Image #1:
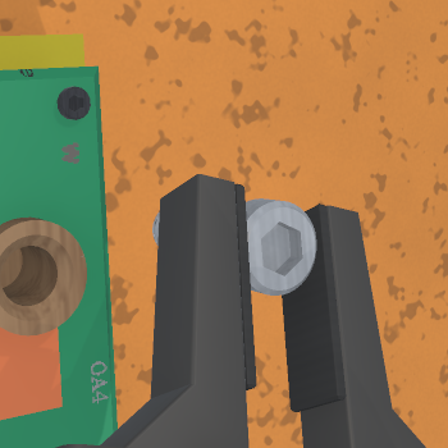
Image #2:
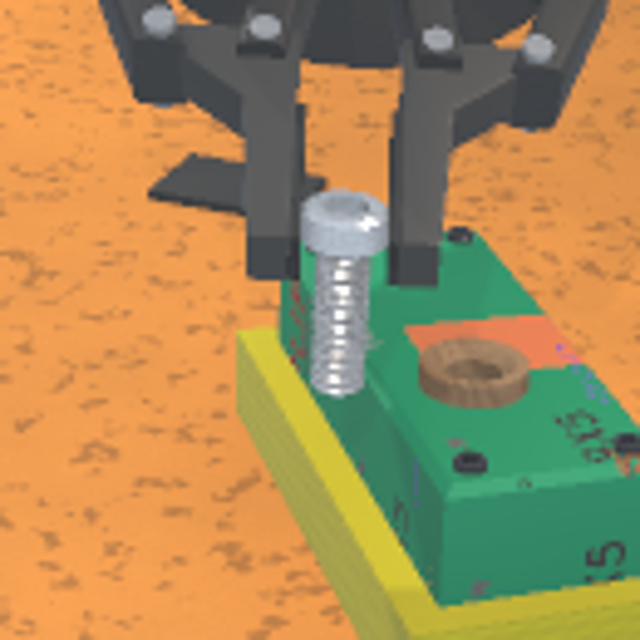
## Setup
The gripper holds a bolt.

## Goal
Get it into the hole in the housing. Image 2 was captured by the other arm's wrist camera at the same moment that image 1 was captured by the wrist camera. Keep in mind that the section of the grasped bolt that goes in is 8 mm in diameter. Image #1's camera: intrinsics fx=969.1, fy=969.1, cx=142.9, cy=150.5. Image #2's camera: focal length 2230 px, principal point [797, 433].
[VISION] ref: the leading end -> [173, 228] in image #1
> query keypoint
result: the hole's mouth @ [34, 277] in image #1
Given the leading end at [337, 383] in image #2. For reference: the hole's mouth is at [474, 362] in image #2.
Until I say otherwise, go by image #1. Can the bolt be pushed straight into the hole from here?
No. Move the bolt 13 mm toward the bottom of the picture and 19 mm toward the viewer. Then slide it straight in.
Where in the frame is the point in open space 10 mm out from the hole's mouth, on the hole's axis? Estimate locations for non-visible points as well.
[61, 289]
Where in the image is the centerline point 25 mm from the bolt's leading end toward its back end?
[265, 245]
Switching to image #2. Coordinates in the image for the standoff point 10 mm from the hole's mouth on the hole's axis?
[478, 303]
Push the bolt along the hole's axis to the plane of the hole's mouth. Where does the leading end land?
[337, 391]
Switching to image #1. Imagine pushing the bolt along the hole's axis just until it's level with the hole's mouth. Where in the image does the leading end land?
[169, 227]
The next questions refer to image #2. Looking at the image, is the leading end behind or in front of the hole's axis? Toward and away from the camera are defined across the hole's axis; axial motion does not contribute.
In front
